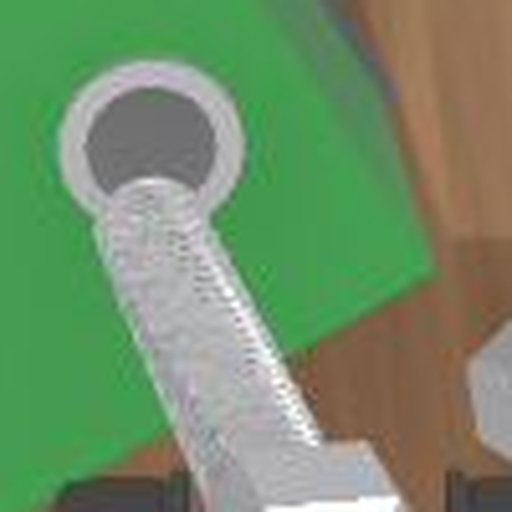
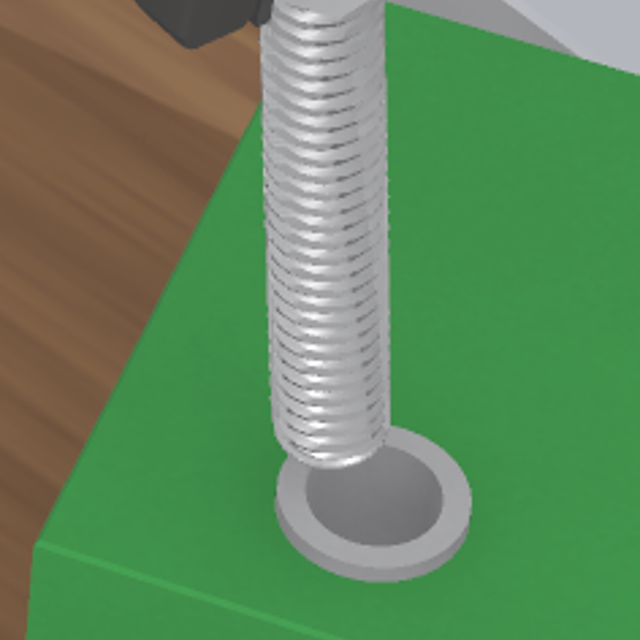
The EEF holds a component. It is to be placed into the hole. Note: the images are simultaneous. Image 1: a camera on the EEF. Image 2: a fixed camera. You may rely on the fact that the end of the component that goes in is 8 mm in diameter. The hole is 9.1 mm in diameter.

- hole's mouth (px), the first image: (151, 148)
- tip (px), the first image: (148, 227)
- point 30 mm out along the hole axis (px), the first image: (171, 320)
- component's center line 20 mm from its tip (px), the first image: (202, 340)
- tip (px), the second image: (331, 425)
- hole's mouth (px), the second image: (374, 494)
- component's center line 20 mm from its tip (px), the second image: (326, 236)
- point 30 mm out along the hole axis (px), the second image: (416, 178)
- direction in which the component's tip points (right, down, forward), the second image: [0.12, 0.66, 0.74]
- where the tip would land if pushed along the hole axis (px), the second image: (328, 445)
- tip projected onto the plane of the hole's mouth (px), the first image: (147, 216)

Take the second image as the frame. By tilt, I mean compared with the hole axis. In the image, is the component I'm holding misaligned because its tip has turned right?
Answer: Yes

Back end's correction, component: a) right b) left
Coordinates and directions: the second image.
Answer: a

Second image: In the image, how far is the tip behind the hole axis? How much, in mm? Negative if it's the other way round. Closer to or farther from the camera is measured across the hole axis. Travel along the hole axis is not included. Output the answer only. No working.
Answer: 3.8

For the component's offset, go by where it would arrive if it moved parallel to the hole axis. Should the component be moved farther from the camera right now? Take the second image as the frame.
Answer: No

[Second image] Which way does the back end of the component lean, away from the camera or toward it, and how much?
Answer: Toward the camera, 5.6 degrees.

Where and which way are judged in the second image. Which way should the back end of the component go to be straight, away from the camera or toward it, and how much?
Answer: Away from the camera, 5.6 degrees.

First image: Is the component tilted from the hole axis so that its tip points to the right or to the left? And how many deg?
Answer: left, 7.6°

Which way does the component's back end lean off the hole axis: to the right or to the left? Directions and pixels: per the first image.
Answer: right

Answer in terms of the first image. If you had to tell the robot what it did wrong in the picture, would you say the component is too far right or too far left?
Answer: I'd say it's too far left.
